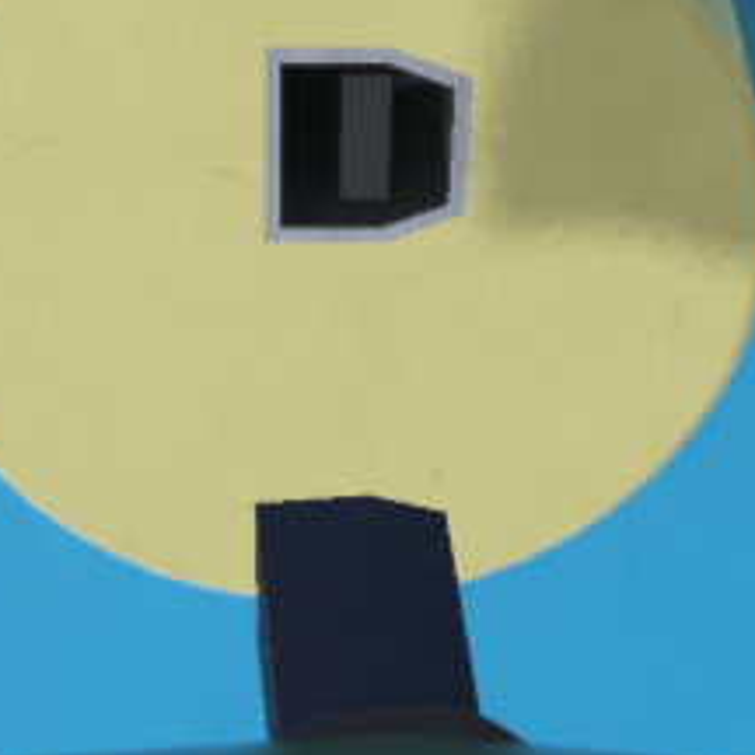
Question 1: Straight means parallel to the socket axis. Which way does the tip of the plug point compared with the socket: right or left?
Left
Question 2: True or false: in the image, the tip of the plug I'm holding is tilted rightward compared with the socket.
False
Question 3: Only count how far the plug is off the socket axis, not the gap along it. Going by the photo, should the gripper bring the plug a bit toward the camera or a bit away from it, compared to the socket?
A bit toward the camera, 1.5 mm.
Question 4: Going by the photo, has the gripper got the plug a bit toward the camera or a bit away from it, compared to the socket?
A bit away from the camera, 1.5 mm.
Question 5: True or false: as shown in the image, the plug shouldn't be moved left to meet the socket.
True
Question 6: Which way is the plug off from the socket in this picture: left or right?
left
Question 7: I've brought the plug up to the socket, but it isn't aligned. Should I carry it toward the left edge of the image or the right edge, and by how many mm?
The right edge, 1.3 mm
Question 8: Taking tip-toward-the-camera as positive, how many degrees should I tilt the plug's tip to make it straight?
-9 degrees
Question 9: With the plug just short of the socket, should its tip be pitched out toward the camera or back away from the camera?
Back away from the camera
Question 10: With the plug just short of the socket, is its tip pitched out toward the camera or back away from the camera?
Out toward the camera
